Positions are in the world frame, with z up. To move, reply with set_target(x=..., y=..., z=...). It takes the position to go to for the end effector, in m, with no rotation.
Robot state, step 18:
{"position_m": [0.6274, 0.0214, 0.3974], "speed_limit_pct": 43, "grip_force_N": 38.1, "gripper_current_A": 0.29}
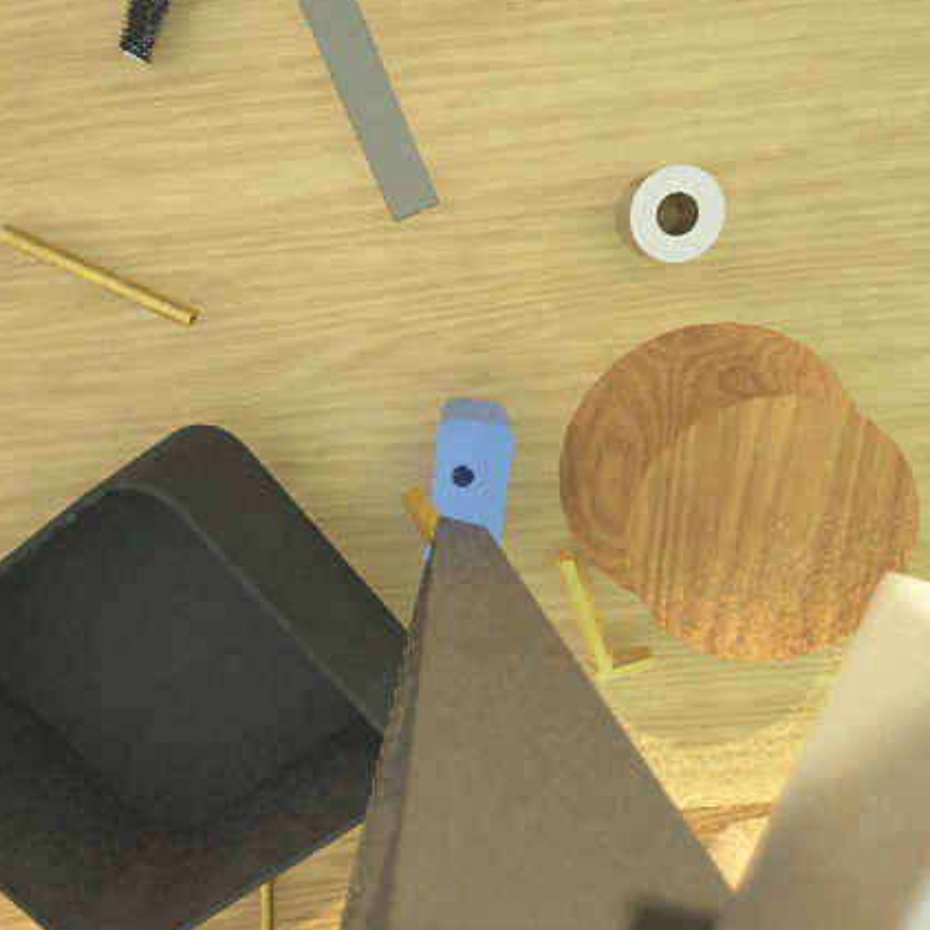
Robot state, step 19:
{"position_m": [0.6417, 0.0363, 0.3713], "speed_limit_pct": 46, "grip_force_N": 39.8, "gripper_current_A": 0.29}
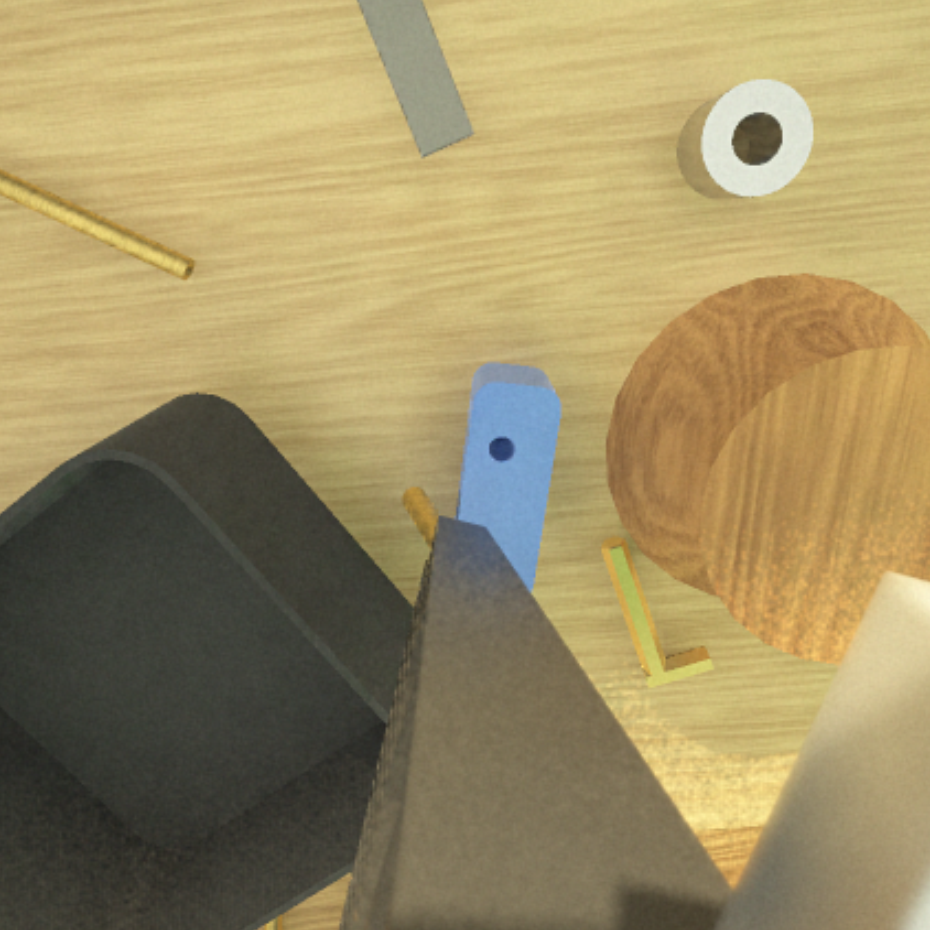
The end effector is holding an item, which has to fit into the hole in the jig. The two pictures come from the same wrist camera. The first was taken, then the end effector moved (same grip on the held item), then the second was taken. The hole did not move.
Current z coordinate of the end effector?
0.3713 m

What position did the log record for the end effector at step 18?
[0.6274, 0.0214, 0.3974]
